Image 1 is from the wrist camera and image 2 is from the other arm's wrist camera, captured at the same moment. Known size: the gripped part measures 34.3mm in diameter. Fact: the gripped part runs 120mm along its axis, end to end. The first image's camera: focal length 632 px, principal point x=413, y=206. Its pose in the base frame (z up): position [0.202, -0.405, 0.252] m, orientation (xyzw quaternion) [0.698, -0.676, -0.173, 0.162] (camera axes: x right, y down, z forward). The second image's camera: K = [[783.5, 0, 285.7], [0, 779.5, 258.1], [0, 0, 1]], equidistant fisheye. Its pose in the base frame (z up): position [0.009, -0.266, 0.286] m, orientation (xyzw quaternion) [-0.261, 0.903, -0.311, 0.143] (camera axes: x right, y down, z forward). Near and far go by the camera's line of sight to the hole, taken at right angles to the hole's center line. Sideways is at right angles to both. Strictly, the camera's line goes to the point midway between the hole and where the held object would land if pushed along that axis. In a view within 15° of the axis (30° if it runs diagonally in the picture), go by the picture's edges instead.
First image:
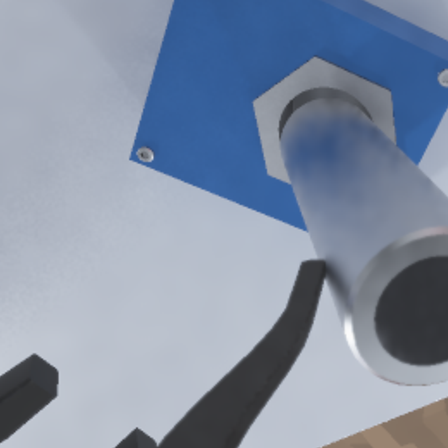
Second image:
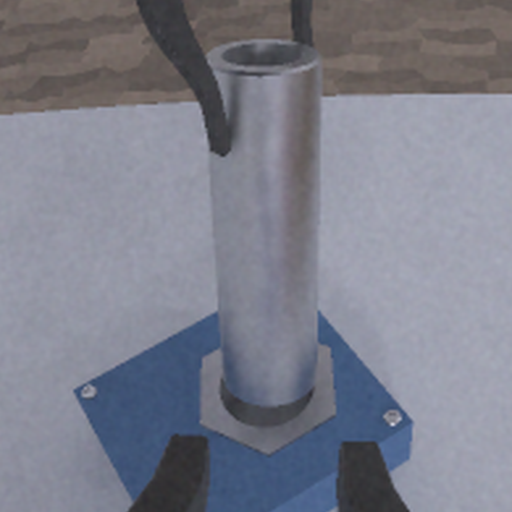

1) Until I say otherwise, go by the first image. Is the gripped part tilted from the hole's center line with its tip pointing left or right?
Left
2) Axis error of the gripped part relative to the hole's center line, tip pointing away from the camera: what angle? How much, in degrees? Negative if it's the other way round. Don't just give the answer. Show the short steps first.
Tip at x=328, y=145
50 mm back along its center line: x=357, y=191
If it were straight, that would be at x=304, y=210
The difference has a component of 32.6 px towards the camera
At about 3.08 px/mm, that's 32.6 / 3.08 = 10.6 mm
Its tail end leans asin(10.6 / 50) = 12° that way, so its tip points away from the camera
Final answer: +12
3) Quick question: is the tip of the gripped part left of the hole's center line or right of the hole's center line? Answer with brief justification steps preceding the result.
Tip at x=328, y=145, hole at x=327, y=134
Gap along the axis ≈ 7.0 mm
Pushed straight in, it lands at x=331, y=138
Its miss has a component of 5.4 px right
Scale that way ≈ 2.76 px/mm
Offset = 5.4 / 2.76 = 2.0 mm
Final answer: Right
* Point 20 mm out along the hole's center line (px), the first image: x=318, y=155
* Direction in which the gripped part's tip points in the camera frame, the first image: [-0.29, -0.35, 0.89]
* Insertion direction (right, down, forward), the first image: [0.02, -0.46, 0.89]
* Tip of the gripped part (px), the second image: x=269, y=374
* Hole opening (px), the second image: x=266, y=385
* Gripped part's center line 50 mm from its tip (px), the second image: x=266, y=258
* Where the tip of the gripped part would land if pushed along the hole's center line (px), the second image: x=272, y=384
